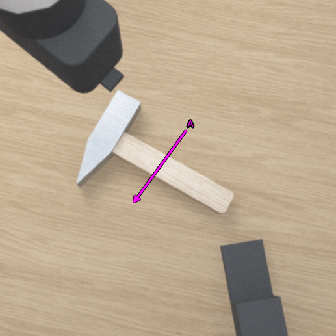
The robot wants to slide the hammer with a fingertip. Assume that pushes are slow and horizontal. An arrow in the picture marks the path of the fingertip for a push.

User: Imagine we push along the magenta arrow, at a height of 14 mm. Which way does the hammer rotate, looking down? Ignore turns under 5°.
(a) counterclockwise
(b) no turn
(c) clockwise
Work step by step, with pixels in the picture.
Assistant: The push goes from [185, 131] to [134, 201].
In the picture, it goes mostly down.
The center of mass is at [114, 136].
The push's line passes right of the center of mass.
Pushing down, right of the center of mass, turns it clockwise.
Answer: c
